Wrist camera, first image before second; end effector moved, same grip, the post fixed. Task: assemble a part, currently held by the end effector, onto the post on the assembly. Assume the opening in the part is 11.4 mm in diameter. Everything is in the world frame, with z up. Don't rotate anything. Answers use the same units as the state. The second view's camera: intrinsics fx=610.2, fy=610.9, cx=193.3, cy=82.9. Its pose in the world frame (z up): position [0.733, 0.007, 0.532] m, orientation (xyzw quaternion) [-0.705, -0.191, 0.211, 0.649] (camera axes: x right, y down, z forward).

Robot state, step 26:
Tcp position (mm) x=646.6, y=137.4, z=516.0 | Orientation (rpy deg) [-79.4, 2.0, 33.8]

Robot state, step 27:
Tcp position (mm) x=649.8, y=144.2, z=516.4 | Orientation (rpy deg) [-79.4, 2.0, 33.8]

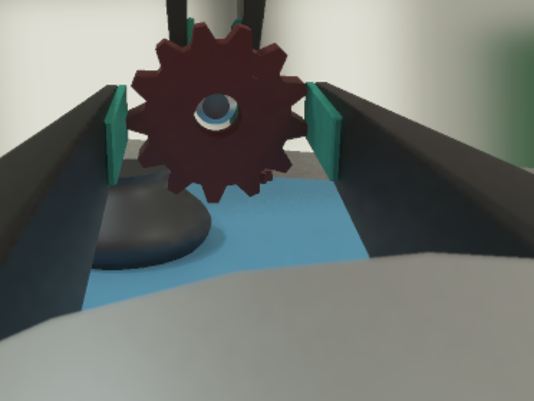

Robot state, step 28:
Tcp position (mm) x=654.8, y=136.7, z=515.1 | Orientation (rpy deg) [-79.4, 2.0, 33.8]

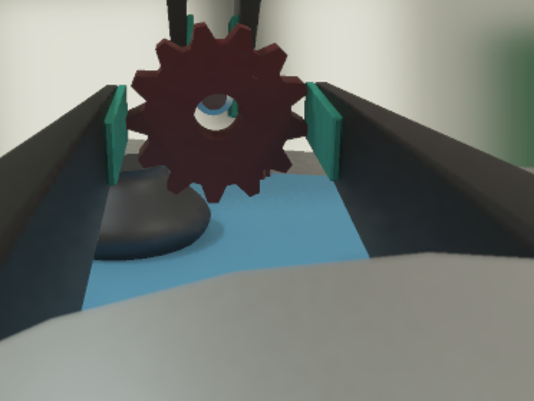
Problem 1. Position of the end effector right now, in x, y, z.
x=654.8, y=136.7, z=515.1

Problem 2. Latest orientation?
[-79.4, 2.0, 33.8]

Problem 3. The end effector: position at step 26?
x=646.6, y=137.4, z=516.0

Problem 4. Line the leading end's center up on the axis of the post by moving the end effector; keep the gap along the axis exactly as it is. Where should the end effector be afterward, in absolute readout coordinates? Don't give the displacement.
x=654.9, y=136.8, z=515.1

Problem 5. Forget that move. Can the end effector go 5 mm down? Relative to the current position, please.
x=0.0, y=0.0, z=-5.0
